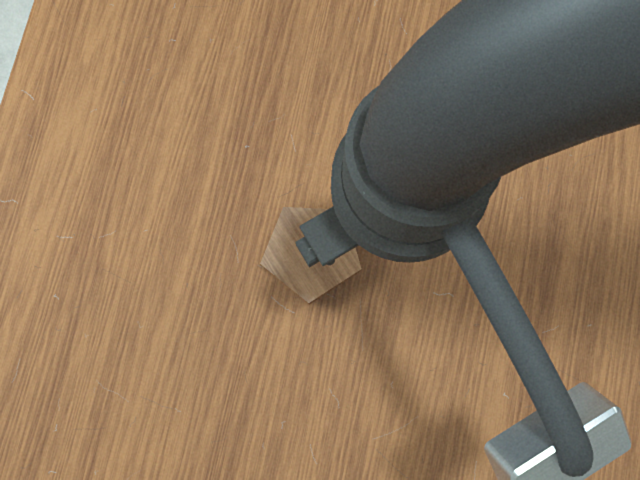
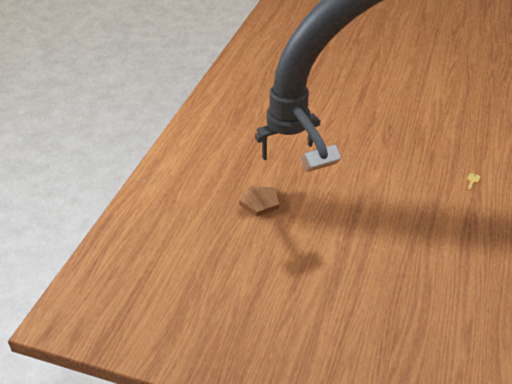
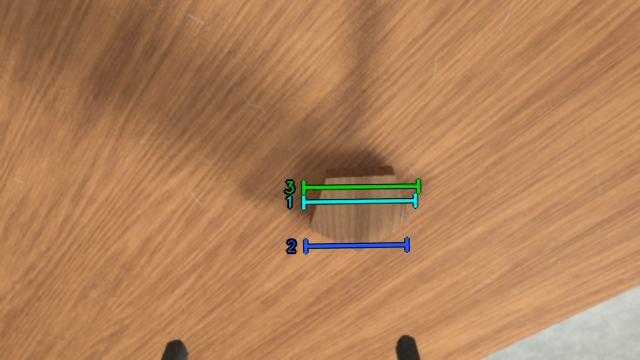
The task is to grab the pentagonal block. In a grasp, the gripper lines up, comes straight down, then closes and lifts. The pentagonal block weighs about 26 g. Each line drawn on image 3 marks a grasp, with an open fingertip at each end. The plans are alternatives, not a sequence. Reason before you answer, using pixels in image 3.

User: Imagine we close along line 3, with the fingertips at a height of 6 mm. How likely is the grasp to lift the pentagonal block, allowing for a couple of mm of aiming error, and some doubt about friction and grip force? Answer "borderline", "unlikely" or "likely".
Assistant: Open fingertips: (303, 187) and (418, 186)
Way in: clear.
The fingers overlap it by 6 mm from their tips.
Width at the pads: 54 mm
Once gripped, the pads press on it about 20° from head-on.
Weight: about 26 g
Center of mass: (358, 208), 19 mm horizontally from the middle of where it's gripped
The pads can hold that.
Answer: likely

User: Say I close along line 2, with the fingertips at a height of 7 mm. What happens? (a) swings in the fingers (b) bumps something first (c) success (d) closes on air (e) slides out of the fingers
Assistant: Open fingertips: (305, 246) and (407, 244)
Way in: clear.
The fingers overlap it by 6 mm from their tips.
They meet a corner or a slope.
That's too steep for friction to hold.
Answer: e
